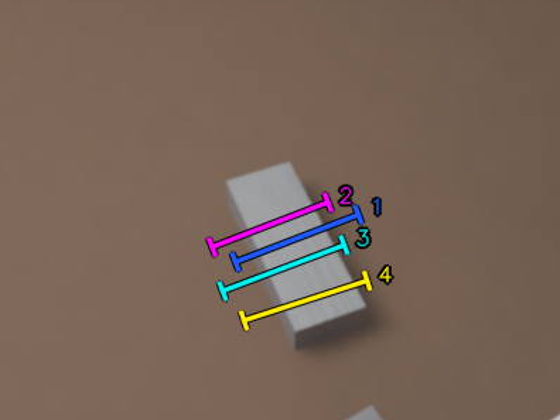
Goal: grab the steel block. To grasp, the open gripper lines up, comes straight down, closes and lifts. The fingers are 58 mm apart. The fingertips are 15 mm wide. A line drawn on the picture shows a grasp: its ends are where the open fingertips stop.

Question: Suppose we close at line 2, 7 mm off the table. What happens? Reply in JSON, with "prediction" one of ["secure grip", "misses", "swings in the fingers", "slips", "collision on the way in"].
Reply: {"prediction": "secure grip"}
